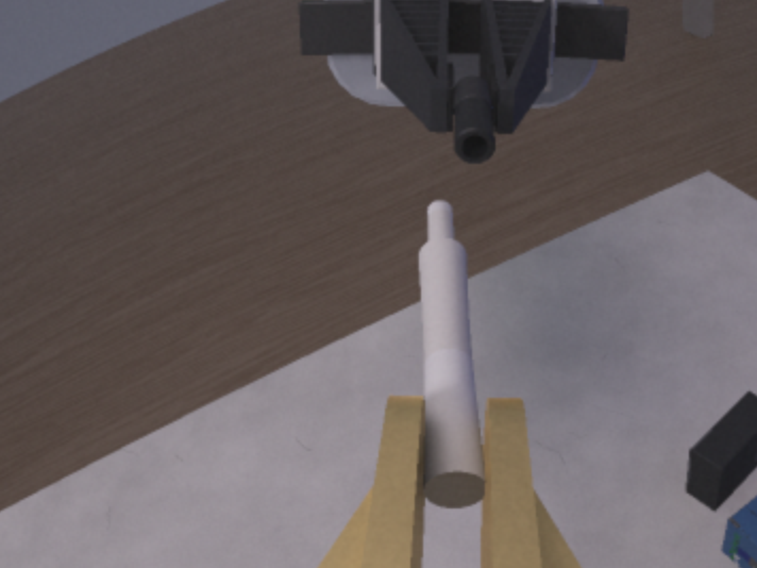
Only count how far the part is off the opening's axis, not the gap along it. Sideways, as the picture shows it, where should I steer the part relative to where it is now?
Further right

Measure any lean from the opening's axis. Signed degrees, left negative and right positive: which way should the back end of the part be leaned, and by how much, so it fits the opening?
-2.3°

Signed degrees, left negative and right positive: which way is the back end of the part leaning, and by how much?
+2.3°

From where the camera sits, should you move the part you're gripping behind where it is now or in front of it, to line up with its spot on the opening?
In front

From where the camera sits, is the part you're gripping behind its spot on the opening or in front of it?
Behind

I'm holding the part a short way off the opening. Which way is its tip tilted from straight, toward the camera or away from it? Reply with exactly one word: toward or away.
toward
